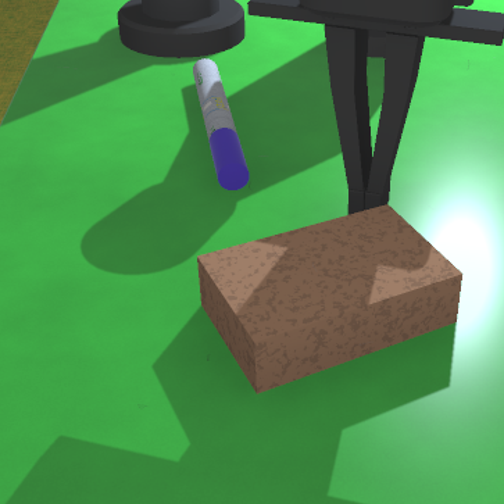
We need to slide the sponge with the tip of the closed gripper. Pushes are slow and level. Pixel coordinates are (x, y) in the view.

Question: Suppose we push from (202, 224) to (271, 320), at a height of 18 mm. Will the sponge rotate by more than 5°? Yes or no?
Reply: Yes
